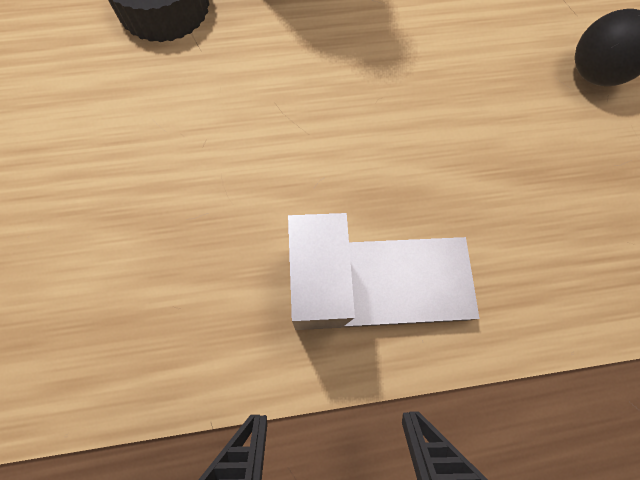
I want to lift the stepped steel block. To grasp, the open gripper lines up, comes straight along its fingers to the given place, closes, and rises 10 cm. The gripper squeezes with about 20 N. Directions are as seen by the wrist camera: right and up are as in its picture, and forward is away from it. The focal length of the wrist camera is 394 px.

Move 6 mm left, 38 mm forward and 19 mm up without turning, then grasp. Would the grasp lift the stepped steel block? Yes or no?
No

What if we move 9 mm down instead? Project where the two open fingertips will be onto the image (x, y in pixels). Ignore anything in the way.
(267, 447) and (402, 444)

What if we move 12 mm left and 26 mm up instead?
(233, 344) and (368, 342)
